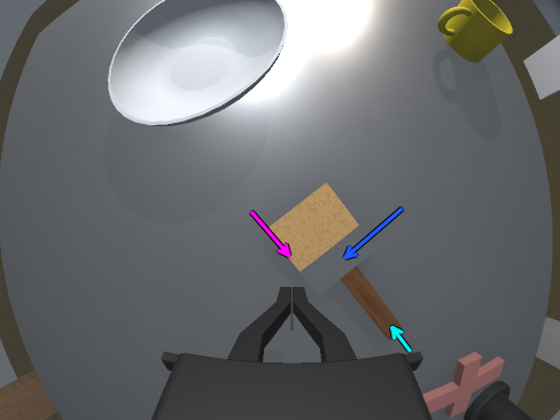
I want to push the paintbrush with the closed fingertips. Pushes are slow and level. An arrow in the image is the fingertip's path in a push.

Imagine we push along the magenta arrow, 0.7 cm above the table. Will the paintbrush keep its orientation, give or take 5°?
No.
